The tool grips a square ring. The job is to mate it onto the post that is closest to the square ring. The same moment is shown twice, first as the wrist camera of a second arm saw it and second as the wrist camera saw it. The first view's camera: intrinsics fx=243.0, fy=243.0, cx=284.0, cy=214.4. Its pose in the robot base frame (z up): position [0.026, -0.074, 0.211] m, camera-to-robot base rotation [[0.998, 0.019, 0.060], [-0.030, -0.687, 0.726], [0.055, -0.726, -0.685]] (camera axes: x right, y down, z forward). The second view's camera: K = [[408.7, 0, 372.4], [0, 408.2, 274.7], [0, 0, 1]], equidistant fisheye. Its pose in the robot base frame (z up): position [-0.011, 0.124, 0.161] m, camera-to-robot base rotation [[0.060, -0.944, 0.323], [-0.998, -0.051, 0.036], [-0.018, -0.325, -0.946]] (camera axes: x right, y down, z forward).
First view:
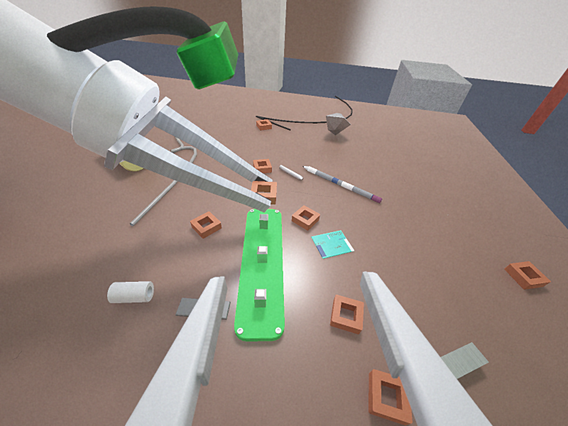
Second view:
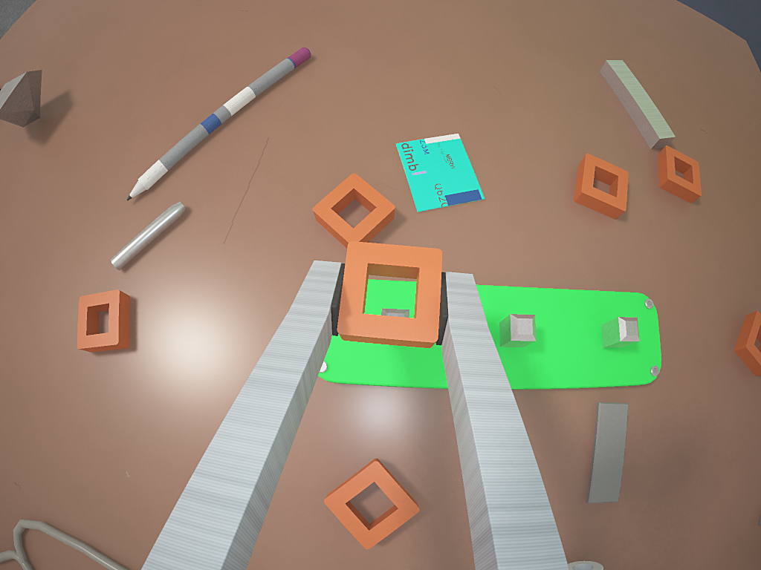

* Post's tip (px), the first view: (263, 215)
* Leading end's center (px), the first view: (264, 196)
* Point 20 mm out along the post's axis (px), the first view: (263, 202)
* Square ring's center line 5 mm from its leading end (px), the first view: (263, 192)
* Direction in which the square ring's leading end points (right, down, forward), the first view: [-0.06, 0.73, 0.69]
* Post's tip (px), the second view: (395, 321)
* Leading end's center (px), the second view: (390, 300)
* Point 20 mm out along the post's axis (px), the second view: (397, 306)
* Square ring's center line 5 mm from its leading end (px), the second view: (391, 295)
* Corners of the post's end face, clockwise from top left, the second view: (387, 312), (403, 313), (403, 329), (386, 329)
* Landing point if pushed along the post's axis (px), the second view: (388, 320)
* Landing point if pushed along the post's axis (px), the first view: (264, 214)
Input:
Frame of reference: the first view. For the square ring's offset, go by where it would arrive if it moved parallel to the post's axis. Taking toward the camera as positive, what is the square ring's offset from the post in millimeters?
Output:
-2 mm
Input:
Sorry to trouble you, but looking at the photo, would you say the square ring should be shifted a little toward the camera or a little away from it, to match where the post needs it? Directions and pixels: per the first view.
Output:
toward
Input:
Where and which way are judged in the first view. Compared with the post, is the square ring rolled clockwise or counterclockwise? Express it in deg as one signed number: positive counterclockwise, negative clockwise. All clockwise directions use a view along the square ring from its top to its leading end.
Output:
-2
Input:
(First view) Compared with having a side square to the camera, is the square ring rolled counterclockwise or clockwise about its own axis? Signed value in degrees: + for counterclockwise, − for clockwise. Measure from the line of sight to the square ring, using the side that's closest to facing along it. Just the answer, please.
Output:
-4
